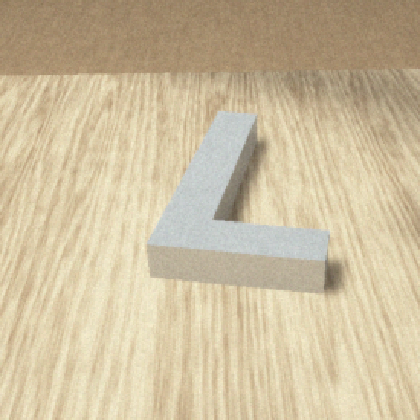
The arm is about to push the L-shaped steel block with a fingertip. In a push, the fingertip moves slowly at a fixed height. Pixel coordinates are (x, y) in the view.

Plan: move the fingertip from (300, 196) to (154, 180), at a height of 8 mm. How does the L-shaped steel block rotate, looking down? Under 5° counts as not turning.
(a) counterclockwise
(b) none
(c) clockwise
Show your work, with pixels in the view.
In the view, it goes mostly left.
The center of mass is at (224, 200).
The push's line passes above the center of mass.
Pushing left, above the center of mass, turns it counterclockwise.
Answer: a
